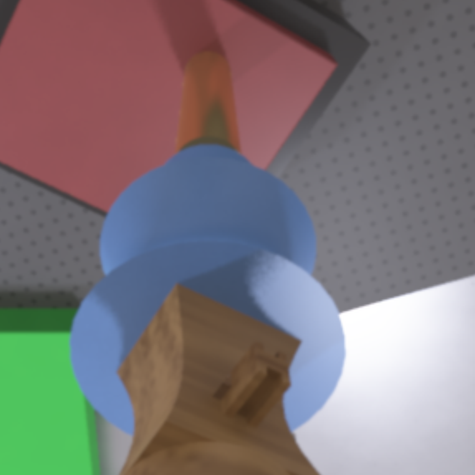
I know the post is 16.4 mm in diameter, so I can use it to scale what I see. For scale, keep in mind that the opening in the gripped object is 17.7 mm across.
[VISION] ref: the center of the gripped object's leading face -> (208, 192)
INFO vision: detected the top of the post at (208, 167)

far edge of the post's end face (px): (208, 198)
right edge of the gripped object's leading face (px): (262, 192)
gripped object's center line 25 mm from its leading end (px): (208, 266)
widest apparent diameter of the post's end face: 69 px
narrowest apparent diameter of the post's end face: 61 px
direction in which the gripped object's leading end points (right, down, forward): [0.00, -0.36, 0.93]
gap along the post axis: 11 mm
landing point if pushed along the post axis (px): (208, 167)
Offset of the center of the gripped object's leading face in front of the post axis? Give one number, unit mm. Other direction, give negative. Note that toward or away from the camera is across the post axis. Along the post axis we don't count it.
0
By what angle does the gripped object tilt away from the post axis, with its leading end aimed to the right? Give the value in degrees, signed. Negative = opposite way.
0
